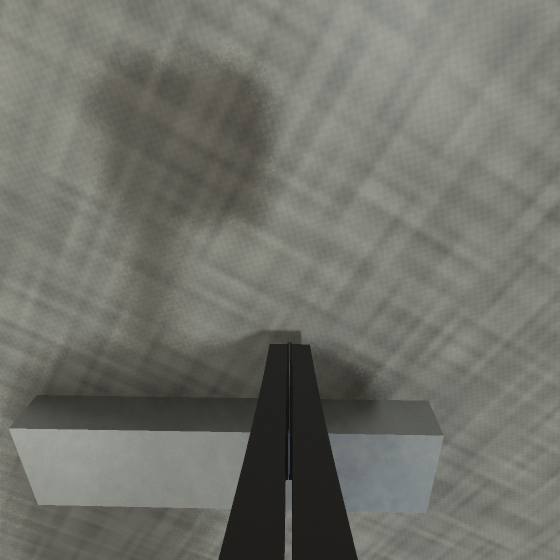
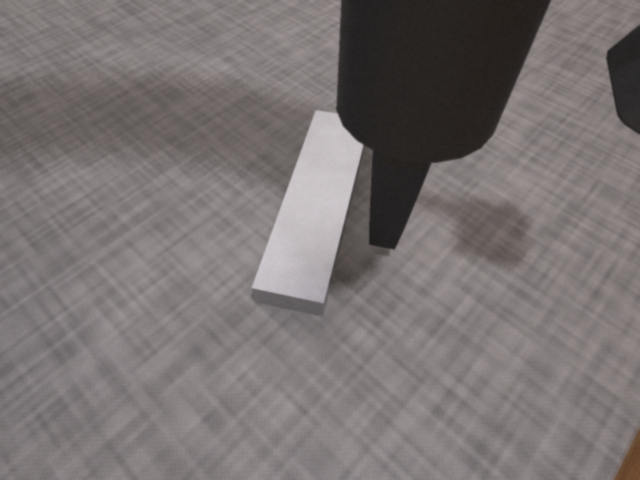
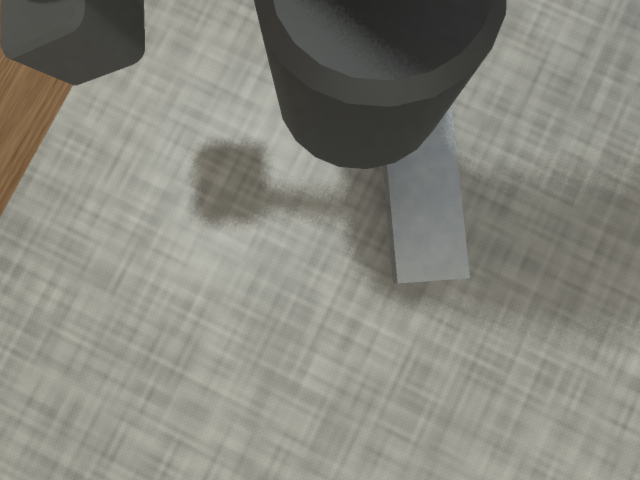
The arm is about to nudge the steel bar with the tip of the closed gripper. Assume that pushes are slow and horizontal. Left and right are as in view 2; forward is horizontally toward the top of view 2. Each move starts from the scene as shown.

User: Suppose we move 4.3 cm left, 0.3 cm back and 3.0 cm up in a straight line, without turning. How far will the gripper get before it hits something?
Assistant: All the way

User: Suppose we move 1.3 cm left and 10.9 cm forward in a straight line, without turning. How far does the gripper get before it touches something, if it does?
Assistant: About 4.6 cm

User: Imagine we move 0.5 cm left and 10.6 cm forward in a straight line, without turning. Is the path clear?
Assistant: No.

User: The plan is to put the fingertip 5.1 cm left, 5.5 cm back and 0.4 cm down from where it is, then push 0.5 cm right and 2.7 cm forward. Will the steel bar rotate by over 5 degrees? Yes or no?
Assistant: No

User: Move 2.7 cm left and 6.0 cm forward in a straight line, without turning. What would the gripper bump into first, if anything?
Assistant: The steel bar

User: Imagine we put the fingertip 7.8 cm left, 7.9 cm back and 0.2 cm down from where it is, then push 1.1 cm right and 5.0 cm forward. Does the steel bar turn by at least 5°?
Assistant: No

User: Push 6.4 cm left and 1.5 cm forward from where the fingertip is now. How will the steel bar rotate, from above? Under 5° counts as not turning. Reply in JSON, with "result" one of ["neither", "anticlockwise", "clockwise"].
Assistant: {"result": "clockwise"}

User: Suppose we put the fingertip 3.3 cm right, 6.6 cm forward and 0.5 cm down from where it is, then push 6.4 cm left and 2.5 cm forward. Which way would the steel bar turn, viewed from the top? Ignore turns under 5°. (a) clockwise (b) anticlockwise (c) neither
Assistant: b

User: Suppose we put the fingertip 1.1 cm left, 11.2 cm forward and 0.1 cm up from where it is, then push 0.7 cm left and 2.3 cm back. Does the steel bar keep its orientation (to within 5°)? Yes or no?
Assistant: Yes

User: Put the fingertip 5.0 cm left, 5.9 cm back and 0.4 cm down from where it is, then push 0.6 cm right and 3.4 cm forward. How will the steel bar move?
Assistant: It slides along with almost no turn.
